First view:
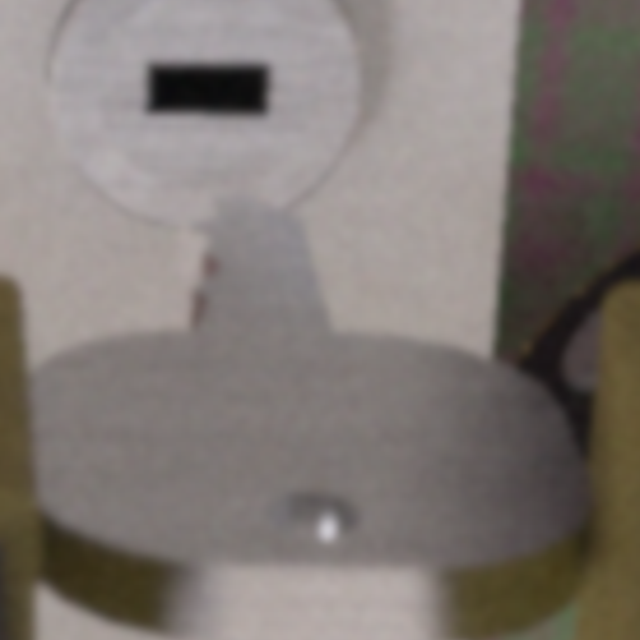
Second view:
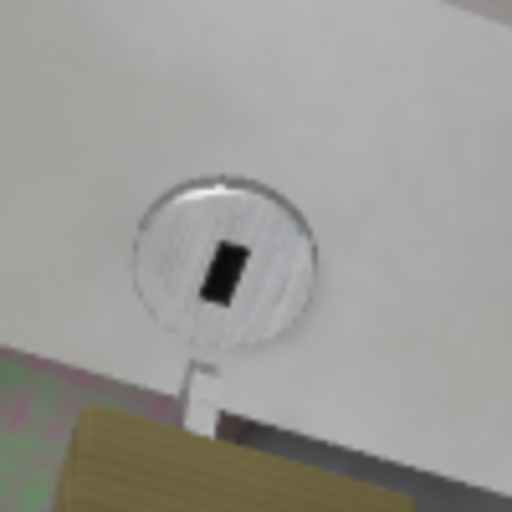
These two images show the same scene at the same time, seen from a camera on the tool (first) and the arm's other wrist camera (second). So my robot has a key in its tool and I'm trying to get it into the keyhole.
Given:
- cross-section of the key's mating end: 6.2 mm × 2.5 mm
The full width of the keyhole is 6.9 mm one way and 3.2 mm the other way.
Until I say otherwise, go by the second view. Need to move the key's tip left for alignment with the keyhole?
No
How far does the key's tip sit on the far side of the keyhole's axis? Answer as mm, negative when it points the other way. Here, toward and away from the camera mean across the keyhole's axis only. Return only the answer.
-0.3
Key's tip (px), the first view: [232, 218]
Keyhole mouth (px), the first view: [207, 89]
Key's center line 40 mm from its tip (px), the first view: [318, 580]
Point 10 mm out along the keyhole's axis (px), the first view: [222, 151]
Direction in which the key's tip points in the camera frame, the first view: [0.02, -0.33, 0.94]
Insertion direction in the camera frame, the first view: [0.02, -0.33, 0.94]
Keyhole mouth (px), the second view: [224, 273]
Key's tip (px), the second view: [200, 370]
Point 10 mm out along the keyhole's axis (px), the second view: [219, 333]
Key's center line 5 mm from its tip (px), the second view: [197, 405]
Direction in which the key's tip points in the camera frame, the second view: [0.00, -0.68, 0.73]
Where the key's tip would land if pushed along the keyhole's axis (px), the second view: [210, 269]
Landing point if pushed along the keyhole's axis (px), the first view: [207, 112]
